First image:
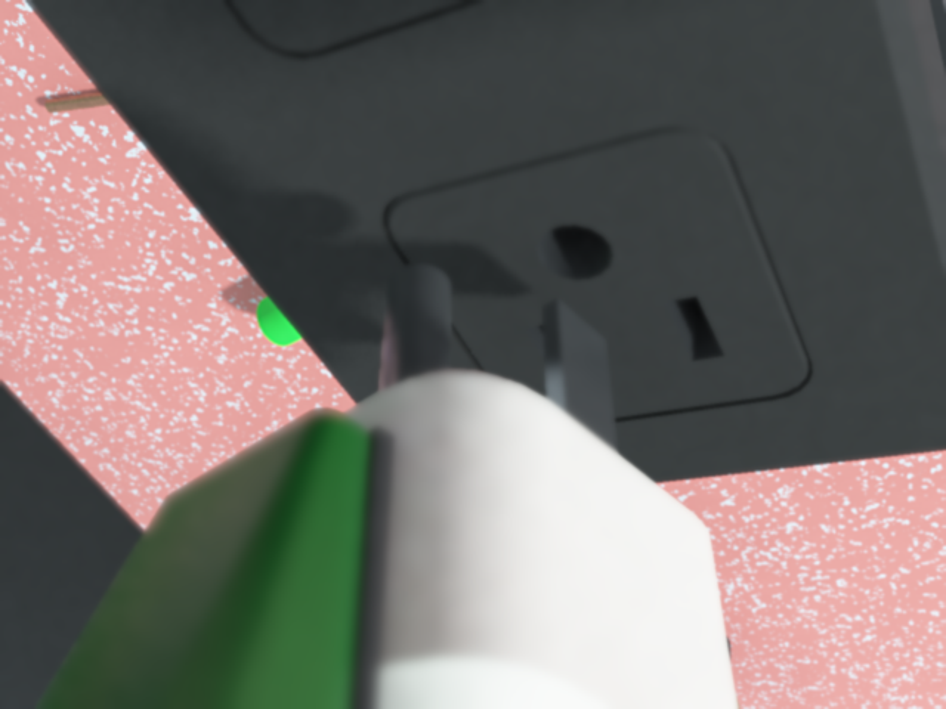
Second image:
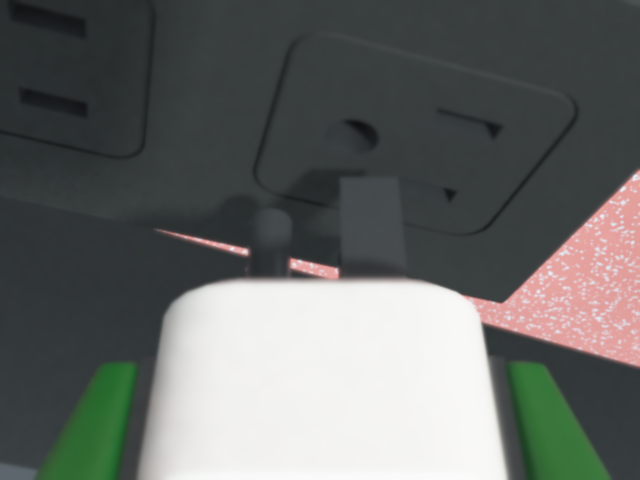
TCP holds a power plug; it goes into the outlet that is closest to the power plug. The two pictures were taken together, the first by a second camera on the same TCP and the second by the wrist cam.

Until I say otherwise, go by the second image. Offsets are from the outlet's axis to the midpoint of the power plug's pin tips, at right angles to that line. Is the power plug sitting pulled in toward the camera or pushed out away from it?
Pushed out away from the camera, 5.8 mm.

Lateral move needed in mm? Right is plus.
8.4 mm

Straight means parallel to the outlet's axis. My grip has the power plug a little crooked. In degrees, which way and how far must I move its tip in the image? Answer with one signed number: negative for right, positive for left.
-6°

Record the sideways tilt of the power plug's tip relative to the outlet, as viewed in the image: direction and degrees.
Left, 6°

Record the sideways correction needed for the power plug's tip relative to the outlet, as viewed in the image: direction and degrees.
Right, 6°

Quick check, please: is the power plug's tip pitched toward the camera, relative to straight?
No

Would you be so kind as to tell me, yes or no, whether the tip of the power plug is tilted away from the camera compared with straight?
Yes

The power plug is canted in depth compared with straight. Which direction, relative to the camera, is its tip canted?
Away from the camera

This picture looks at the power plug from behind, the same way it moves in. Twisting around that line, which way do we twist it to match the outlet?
Clockwise.
